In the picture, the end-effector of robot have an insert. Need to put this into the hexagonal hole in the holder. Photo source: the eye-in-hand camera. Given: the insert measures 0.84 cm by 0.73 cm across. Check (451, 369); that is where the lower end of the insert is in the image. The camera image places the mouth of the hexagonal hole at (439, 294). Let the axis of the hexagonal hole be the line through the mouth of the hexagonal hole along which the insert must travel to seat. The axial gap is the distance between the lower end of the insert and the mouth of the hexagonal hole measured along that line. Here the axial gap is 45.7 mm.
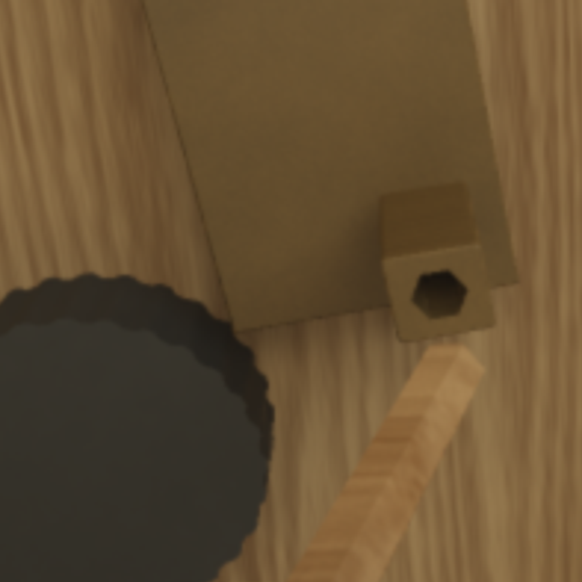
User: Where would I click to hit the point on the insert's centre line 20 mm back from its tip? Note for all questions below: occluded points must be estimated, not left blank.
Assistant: (410, 445)

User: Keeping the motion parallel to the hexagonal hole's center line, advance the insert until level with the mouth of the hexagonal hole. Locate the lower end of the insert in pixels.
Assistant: (436, 255)

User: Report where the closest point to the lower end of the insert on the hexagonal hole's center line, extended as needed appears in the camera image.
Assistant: (455, 416)

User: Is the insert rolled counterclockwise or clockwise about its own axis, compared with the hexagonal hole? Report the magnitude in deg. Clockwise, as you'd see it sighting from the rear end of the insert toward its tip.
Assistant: 2° clockwise

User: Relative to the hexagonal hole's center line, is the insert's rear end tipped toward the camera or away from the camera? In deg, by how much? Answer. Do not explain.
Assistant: 1° away

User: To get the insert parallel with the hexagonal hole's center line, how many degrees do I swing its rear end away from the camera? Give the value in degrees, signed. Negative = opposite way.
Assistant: -1

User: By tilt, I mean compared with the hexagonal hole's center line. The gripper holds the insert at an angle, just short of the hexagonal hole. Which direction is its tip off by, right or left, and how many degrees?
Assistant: Right, 16 degrees

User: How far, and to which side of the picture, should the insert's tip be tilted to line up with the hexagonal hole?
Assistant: 16° to the left

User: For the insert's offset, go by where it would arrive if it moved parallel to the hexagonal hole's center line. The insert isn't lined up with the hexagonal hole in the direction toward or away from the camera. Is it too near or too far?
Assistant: Too near

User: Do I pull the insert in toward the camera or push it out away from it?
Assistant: Push it out away from the camera, 6.4 mm.
